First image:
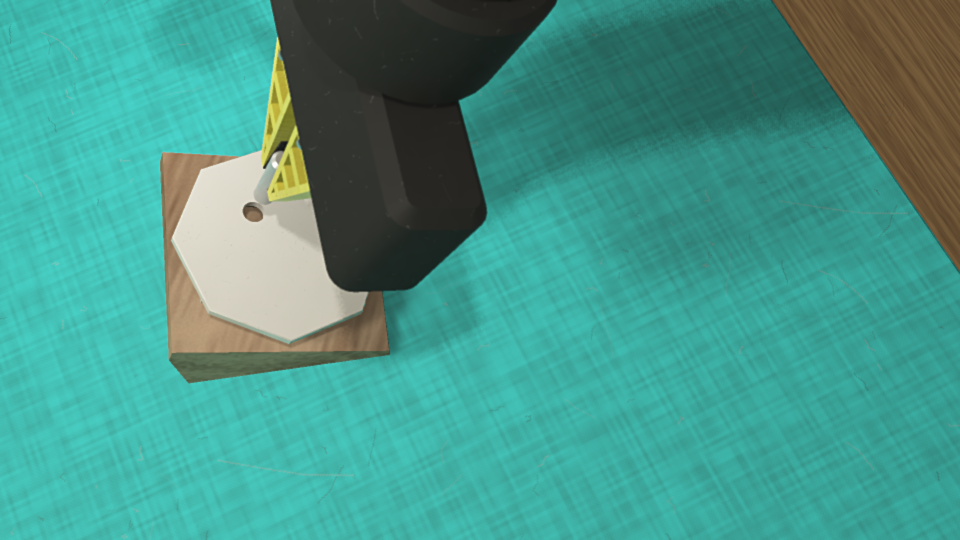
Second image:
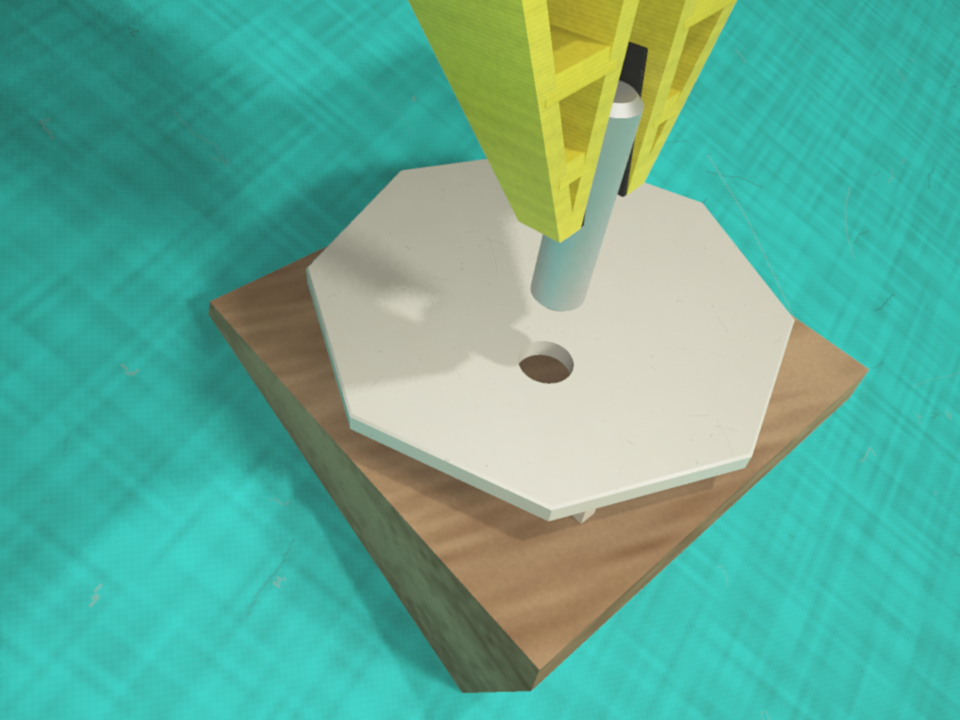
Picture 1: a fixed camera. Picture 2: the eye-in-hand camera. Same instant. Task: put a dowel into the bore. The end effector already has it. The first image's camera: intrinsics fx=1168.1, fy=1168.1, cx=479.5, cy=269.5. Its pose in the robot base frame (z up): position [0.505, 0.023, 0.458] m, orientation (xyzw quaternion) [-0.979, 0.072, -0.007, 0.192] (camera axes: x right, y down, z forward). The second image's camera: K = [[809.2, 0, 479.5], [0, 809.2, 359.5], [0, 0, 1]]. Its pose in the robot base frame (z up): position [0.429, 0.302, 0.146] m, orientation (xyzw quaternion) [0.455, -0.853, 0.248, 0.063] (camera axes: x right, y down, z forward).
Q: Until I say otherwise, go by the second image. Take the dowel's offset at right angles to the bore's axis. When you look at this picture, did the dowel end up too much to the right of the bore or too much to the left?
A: left
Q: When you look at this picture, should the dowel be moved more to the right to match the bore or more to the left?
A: right
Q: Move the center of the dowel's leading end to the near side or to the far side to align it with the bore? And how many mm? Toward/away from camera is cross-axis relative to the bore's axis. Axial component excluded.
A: near side, 0.5 mm
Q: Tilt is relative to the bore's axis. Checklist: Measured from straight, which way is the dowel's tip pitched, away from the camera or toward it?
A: The tip is pitched 3° toward the camera.
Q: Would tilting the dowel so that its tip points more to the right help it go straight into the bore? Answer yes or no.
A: yes
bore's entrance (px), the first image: (253, 212)
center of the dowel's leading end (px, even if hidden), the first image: (263, 196)
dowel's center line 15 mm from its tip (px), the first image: (271, 180)
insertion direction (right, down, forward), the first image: [-0.37, 0.40, 0.84]
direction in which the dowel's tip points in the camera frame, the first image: [-0.38, 0.34, 0.86]
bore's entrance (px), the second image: (545, 361)
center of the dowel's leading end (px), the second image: (556, 297)
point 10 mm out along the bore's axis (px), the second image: (555, 319)
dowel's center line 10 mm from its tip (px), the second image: (570, 245)
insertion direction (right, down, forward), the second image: [-0.09, 0.65, 0.76]
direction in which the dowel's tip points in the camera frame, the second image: [-0.13, 0.68, 0.72]
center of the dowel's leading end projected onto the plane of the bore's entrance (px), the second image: (542, 358)
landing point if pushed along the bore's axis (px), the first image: (255, 212)
